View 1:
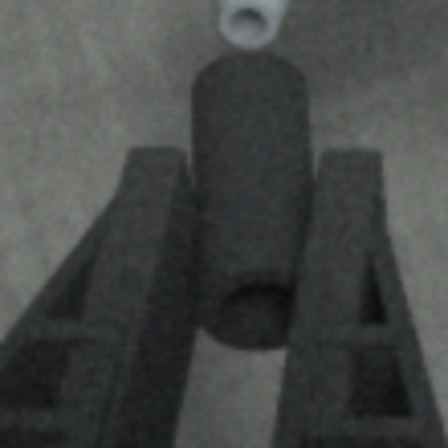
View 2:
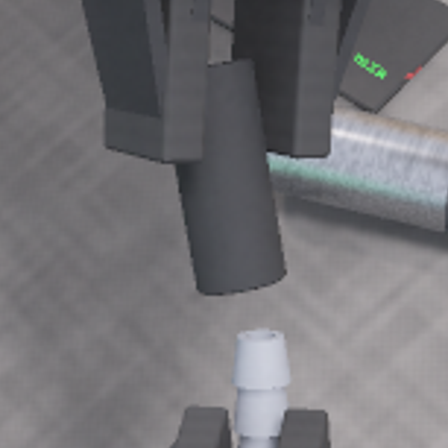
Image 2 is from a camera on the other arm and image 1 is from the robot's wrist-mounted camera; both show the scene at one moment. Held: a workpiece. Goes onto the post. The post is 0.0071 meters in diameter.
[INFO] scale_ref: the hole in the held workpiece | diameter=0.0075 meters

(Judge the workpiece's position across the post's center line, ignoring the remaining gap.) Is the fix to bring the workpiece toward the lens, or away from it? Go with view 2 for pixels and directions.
Toward the lens, 3.0 mm.
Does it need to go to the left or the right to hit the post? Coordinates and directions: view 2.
right
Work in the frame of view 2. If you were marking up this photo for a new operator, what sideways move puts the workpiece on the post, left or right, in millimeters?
Right, 2.1 mm
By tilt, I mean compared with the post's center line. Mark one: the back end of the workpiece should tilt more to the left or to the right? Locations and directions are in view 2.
right
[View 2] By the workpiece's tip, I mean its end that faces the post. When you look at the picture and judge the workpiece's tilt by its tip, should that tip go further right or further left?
The tip should go further left.
